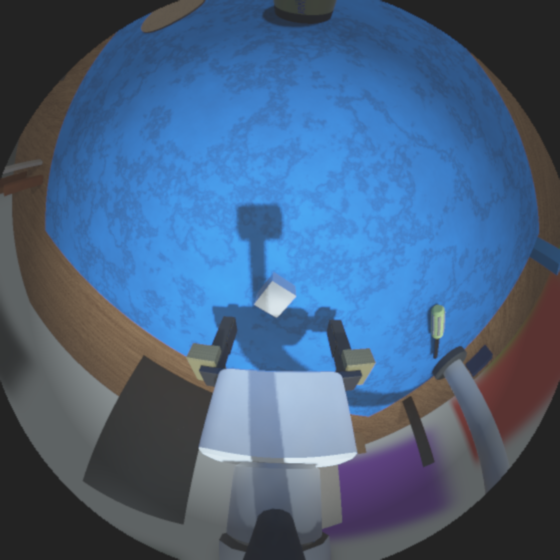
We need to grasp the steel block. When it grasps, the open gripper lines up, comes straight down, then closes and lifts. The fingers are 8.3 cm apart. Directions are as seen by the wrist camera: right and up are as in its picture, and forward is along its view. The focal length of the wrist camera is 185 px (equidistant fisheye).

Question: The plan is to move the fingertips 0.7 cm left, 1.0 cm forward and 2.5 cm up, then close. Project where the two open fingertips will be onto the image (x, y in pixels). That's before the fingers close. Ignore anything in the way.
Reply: [231, 295] and [318, 298]

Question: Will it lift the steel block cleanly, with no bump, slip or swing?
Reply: Yes.

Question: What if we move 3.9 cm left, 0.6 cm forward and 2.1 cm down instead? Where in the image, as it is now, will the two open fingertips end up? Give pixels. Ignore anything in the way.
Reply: [201, 340] and [284, 346]

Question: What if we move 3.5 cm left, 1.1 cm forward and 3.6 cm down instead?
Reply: [208, 352] and [288, 358]

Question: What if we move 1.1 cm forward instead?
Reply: [239, 321] and [324, 323]

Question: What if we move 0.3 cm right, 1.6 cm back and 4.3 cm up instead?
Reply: [234, 276] and [336, 279]
